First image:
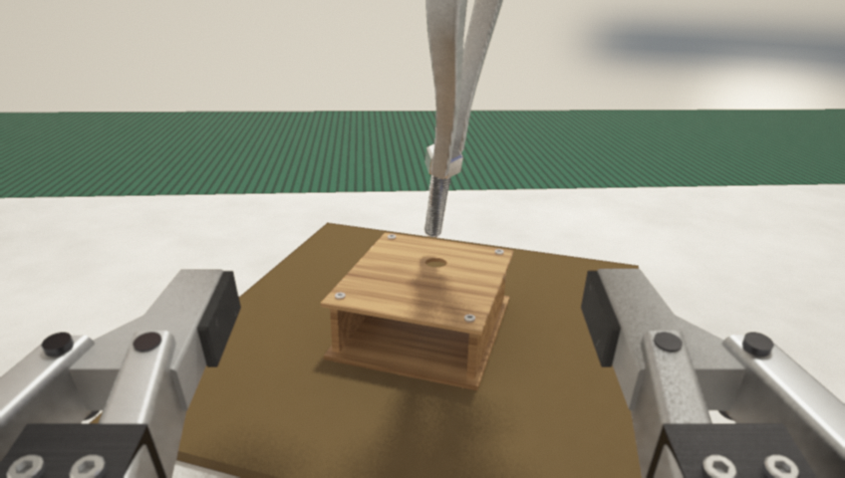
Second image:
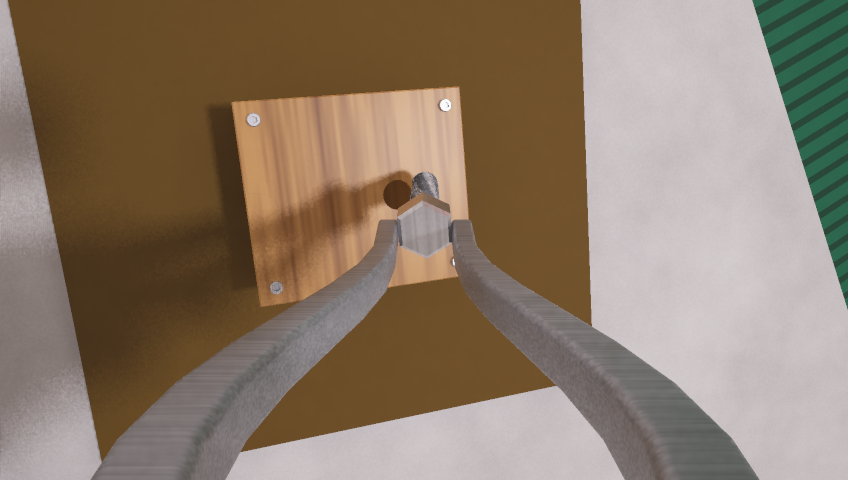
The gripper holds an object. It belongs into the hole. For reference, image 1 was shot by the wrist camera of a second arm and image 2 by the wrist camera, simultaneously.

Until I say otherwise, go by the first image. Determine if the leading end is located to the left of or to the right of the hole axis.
left
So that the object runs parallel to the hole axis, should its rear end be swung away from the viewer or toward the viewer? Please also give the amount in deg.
19° away
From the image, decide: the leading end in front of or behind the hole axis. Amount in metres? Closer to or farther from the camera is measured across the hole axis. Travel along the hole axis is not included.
0.0067 m behind
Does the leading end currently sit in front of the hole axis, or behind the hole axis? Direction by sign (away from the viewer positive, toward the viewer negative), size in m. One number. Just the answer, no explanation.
0.0067
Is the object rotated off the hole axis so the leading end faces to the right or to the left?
left
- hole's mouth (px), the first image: [436, 262]
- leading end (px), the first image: [432, 231]
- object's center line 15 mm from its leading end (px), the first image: [436, 204]
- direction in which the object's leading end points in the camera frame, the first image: [-0.10, 0.73, 0.68]
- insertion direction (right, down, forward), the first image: [-0.02, 0.91, 0.41]
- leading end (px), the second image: [424, 183]
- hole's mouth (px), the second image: [397, 194]
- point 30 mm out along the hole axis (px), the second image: [423, 203]
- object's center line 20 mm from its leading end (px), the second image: [424, 203]
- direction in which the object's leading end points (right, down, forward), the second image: [0.00, -0.36, 0.93]
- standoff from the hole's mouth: 0.0114 m
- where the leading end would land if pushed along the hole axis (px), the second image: [415, 181]
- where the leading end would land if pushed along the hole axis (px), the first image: [432, 255]
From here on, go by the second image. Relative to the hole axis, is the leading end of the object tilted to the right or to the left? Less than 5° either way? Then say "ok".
right
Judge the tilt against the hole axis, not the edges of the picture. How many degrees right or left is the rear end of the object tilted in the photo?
15° left.
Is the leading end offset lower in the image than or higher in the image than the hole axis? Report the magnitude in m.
0.0040 m higher
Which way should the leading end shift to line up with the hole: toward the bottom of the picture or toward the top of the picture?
down
